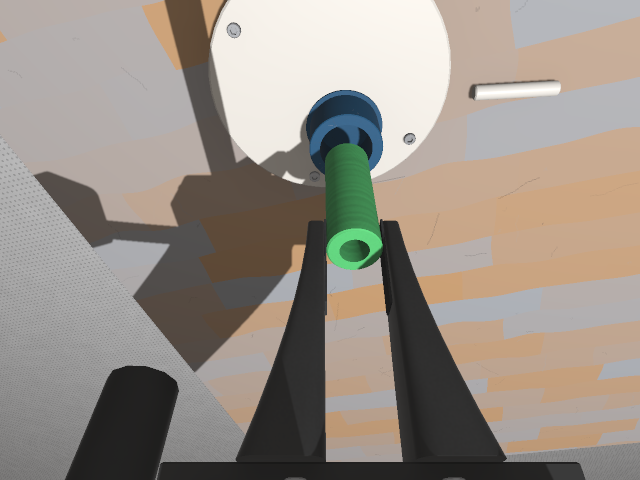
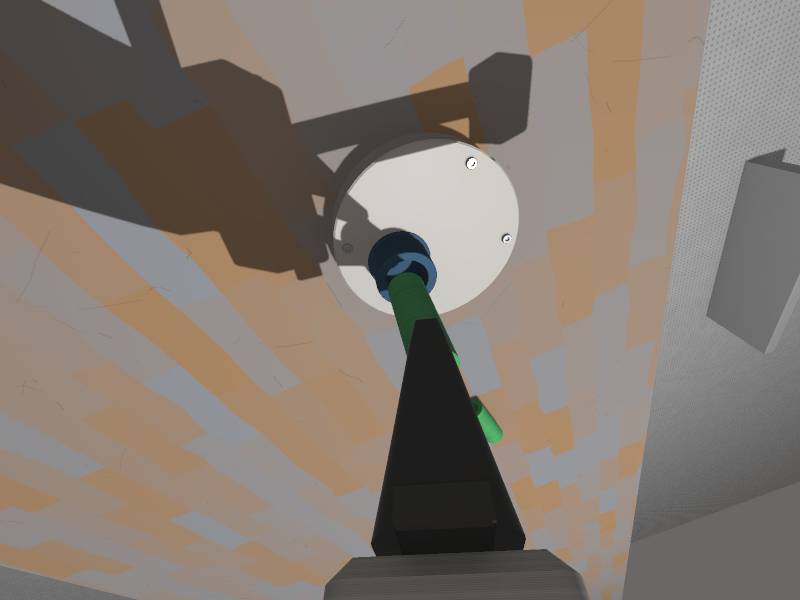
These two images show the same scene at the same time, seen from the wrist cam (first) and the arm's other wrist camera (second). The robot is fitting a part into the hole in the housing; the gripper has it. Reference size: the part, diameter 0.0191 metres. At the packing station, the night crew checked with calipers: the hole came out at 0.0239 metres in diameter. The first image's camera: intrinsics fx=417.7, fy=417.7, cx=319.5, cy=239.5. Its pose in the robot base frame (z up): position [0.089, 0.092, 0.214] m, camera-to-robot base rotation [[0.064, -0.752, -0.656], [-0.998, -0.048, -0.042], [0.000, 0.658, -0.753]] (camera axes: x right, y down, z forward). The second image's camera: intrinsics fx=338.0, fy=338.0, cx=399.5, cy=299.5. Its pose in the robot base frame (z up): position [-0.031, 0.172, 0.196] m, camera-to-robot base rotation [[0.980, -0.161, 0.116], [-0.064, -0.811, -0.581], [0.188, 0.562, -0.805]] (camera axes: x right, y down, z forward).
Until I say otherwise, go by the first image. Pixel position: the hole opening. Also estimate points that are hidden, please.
(346, 149)
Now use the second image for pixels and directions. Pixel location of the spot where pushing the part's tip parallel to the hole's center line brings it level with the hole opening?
(403, 280)
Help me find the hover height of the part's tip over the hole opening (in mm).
8 mm
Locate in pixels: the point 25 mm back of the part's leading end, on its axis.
(417, 317)
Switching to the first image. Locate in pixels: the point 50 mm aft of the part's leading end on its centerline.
(353, 236)
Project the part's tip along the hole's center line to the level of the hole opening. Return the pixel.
(345, 153)
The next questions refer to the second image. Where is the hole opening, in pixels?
(407, 280)
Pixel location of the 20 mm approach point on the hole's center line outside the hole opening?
(415, 301)
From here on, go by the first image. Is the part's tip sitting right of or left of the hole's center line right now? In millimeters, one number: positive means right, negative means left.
0
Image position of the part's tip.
(346, 162)
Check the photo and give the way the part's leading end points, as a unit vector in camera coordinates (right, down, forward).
[0.00, -0.66, 0.75]
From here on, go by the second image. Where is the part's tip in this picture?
(406, 288)
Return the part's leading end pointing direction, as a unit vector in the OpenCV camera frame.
[-0.19, -0.56, 0.81]
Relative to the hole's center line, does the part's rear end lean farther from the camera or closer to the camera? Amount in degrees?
0.0°
